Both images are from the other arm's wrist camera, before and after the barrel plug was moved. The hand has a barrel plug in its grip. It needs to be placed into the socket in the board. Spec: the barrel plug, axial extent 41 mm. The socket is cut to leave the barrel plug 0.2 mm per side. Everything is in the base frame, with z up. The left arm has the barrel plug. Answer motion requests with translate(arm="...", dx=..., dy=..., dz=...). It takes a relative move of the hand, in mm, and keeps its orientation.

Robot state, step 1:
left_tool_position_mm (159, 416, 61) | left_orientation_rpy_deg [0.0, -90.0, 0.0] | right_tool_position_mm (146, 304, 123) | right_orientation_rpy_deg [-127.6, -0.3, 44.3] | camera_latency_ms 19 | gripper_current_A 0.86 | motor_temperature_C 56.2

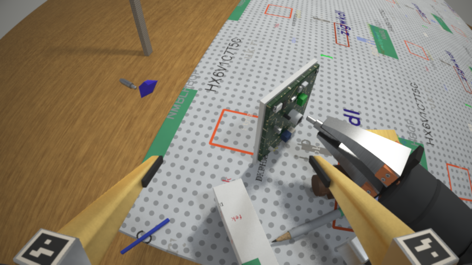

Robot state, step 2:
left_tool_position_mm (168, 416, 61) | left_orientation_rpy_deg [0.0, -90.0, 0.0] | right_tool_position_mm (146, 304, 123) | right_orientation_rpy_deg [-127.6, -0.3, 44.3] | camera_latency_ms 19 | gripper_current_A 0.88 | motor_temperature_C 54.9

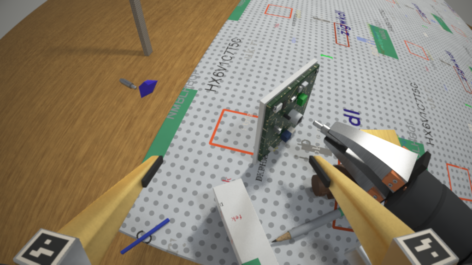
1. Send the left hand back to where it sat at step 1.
translate(arm="left", dx=-9, dy=0, dz=0)
